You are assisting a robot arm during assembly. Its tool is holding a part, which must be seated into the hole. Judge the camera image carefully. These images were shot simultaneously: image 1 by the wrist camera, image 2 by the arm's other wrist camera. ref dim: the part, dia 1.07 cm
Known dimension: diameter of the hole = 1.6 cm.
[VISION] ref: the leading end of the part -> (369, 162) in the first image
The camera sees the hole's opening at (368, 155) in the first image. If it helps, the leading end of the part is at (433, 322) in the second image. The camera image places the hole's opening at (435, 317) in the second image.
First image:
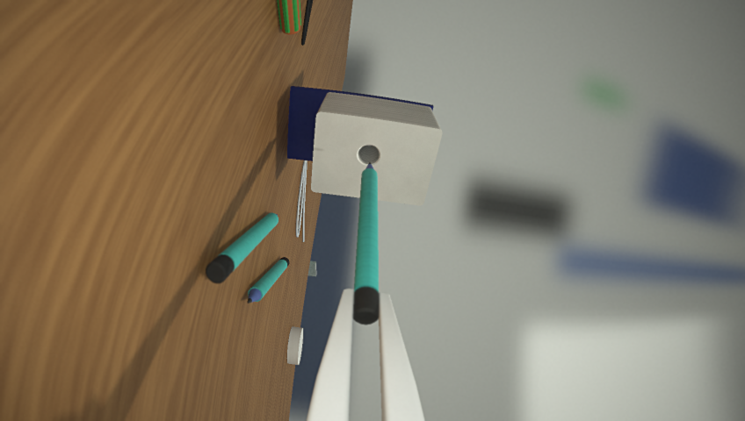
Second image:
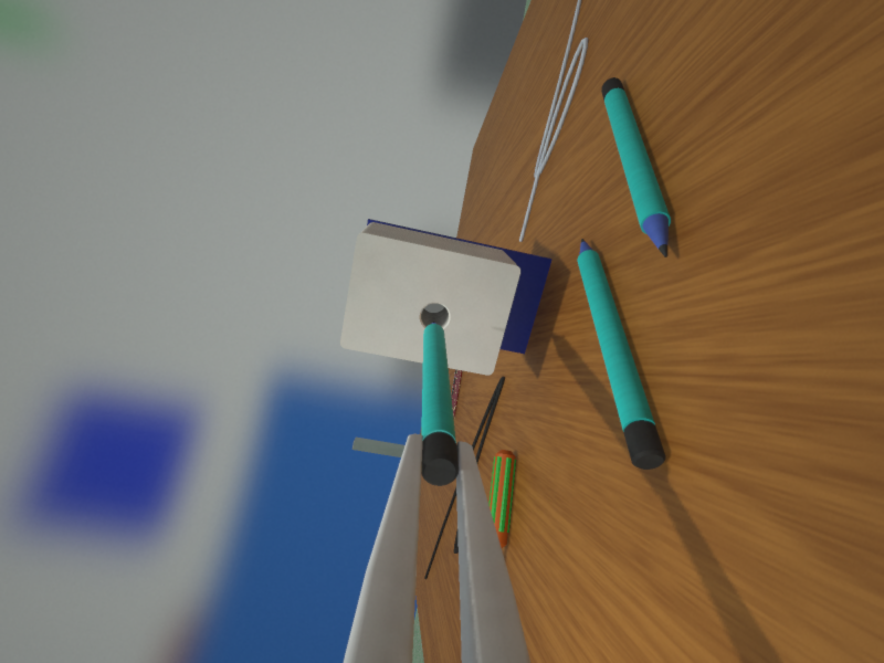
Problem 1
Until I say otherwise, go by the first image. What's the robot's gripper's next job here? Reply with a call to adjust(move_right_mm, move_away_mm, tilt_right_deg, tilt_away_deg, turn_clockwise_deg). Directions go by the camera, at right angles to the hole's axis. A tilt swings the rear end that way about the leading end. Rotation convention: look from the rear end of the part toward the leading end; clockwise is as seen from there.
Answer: adjust(-1.1, -0.4, 0, 0, 0)
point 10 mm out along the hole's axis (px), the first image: (368, 161)
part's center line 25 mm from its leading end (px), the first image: (369, 179)
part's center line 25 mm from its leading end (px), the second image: (434, 337)
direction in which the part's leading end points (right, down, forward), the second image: [-0.04, -0.33, 0.94]
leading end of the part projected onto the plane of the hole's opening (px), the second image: (433, 316)
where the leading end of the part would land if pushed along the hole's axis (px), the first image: (370, 155)
